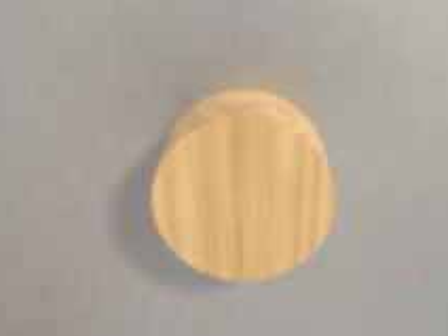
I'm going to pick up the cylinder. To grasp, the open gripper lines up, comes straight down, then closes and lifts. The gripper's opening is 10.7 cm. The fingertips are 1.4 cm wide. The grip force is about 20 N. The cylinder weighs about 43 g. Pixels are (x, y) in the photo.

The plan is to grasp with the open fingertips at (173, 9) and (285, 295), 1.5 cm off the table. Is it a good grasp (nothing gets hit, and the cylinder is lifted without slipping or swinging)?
Yes
